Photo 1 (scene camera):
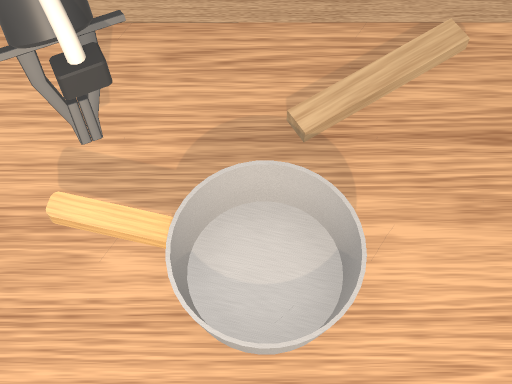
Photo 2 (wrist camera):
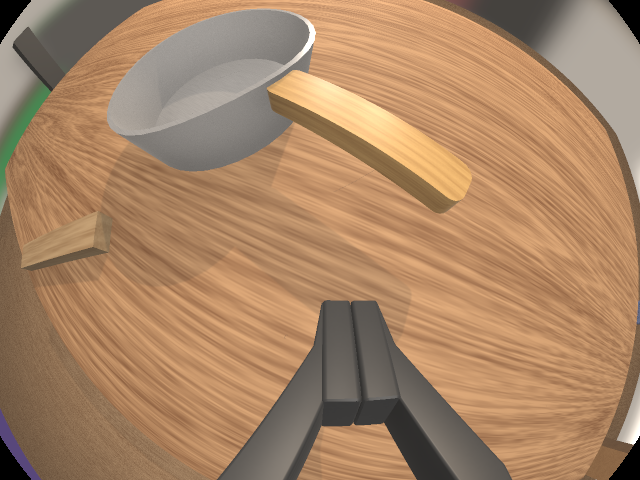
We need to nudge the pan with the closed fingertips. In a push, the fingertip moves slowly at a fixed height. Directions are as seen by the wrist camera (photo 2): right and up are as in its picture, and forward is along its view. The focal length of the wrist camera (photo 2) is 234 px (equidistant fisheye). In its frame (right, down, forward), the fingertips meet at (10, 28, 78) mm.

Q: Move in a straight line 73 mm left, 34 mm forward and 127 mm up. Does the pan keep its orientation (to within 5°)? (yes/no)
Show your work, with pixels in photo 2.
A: The push goes from (348, 319) to (218, 80).
In photo 2, it goes mostly up.
The center of mass is at (219, 87). Projected to the push's height, it's at (211, 67).
The push's line passes through the center of mass.
Pushing up, through the center of mass, slides it with almost no turn.
Answer: yes

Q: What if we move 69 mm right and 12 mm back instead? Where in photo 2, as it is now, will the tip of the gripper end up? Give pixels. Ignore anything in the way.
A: (517, 309)

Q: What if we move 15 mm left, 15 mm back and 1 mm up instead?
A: (301, 335)
